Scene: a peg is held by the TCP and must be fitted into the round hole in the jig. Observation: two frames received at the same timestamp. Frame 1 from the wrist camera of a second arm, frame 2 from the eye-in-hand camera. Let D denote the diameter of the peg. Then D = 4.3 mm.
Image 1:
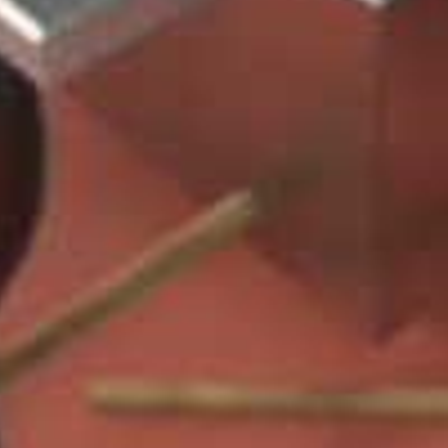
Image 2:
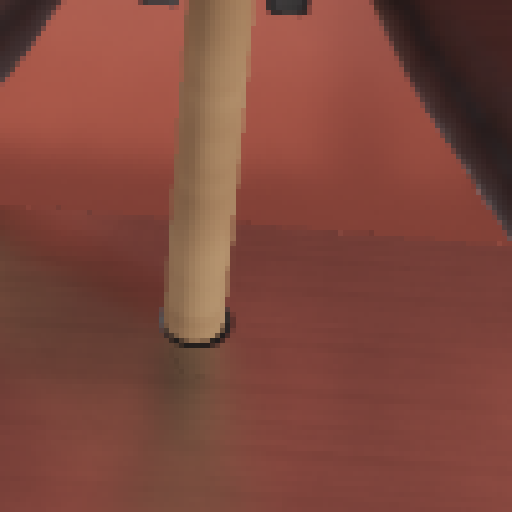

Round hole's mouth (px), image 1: [249, 201]
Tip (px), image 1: [249, 203]
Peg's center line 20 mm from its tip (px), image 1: [141, 274]
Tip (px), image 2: [193, 318]
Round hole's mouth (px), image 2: [196, 321]
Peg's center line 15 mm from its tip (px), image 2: [206, 167]
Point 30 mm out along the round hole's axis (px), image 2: [221, 2]
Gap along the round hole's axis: 0.2 mm
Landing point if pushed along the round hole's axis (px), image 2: [193, 320]
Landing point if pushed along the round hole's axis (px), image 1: [249, 202]
